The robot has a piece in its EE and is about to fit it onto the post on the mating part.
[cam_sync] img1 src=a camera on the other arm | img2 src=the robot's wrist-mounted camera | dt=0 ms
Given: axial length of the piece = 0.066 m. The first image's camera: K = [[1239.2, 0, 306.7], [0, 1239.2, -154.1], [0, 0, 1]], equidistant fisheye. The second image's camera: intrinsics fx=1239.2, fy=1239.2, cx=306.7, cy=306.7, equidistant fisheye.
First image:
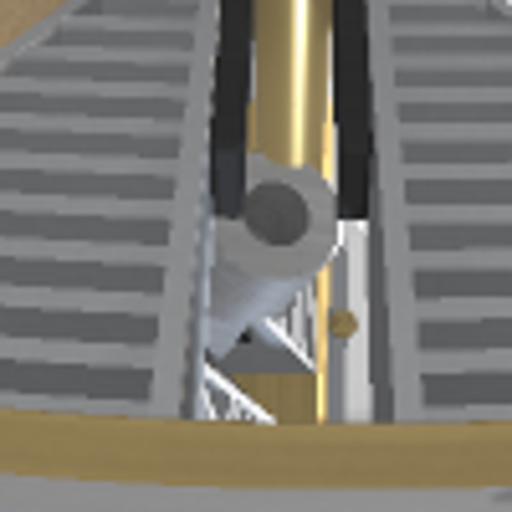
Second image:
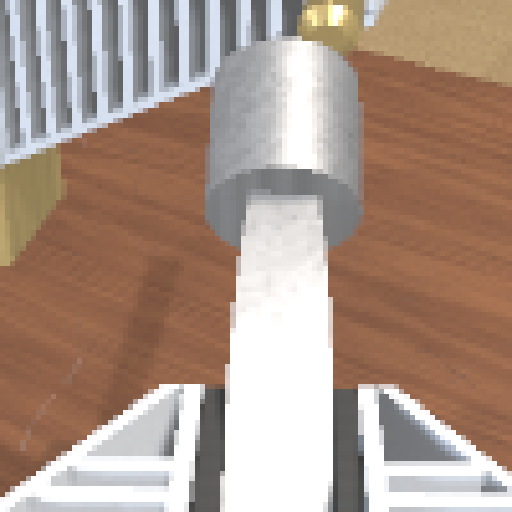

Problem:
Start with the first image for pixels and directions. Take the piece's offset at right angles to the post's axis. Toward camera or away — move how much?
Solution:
3 mm away from the camera.
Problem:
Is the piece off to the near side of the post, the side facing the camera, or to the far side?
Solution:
near
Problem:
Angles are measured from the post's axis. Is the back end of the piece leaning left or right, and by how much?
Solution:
Left, 16°
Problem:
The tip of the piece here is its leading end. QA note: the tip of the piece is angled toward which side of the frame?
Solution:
Right
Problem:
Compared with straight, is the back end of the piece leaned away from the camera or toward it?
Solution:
Away from the camera
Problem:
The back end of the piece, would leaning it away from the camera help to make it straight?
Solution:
No
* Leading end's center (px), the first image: [275, 213]
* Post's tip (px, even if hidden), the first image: [290, 146]
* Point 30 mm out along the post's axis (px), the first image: [288, 283]
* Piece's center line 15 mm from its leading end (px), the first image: [238, 261]
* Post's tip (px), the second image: [328, 38]
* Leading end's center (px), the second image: [285, 85]
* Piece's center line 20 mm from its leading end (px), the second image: [282, 252]
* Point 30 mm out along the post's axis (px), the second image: [290, 215]
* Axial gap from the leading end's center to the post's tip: 8 mm
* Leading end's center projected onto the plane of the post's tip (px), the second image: [295, 46]
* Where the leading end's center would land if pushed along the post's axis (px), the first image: [275, 174]
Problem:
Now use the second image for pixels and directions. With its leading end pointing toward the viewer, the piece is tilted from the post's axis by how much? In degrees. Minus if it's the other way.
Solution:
15
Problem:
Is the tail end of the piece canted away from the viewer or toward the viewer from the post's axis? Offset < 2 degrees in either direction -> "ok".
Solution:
Away
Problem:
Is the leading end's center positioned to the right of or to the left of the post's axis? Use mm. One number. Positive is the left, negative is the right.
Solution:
3
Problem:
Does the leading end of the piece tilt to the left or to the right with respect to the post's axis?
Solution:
Left
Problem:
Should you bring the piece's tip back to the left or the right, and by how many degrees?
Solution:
The right, 9°
